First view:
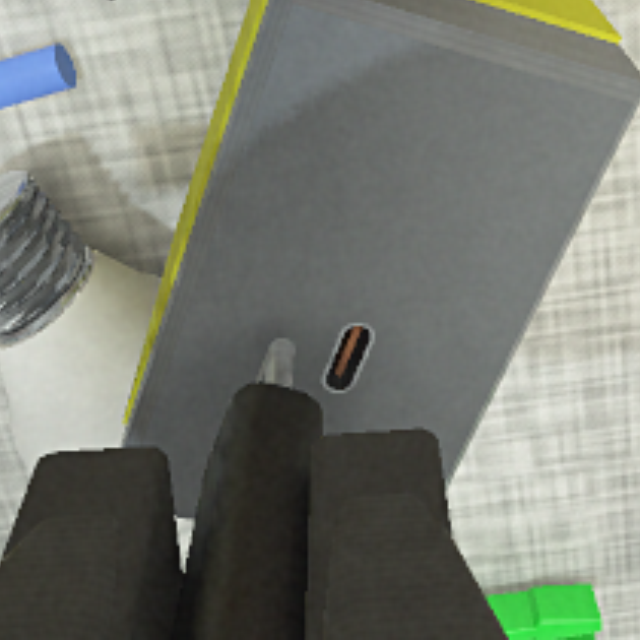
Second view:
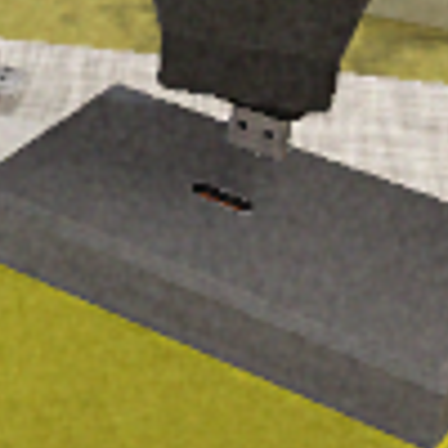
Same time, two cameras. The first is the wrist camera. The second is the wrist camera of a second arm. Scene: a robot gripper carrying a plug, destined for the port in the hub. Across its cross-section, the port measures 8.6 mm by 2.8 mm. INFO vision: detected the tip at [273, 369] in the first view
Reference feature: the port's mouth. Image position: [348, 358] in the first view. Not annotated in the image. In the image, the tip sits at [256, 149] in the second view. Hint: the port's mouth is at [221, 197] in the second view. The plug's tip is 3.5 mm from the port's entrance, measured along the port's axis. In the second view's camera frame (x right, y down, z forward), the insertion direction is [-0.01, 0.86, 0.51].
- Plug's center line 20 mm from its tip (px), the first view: [241, 610]
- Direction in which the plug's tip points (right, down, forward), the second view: [-0.04, 0.88, 0.47]
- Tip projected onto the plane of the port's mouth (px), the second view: [253, 172]
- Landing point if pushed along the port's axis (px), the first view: [275, 339]
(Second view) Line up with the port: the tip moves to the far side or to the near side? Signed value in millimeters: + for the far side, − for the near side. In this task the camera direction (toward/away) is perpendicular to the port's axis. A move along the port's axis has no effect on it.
-6.9
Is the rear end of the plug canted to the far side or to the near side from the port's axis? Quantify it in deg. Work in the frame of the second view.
Far side, 3°
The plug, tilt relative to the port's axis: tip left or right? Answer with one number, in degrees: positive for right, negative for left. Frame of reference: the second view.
-1
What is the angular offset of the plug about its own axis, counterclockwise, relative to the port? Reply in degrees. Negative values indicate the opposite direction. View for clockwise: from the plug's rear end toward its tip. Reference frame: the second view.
0
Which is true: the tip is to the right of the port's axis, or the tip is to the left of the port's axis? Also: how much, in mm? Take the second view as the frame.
Right, 3.6 mm
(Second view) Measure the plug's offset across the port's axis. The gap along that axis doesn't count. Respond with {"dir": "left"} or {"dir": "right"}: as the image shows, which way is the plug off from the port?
{"dir": "right"}
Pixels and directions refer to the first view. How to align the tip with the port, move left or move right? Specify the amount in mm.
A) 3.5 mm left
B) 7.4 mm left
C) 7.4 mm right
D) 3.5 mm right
C
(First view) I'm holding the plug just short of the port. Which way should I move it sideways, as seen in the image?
Right.
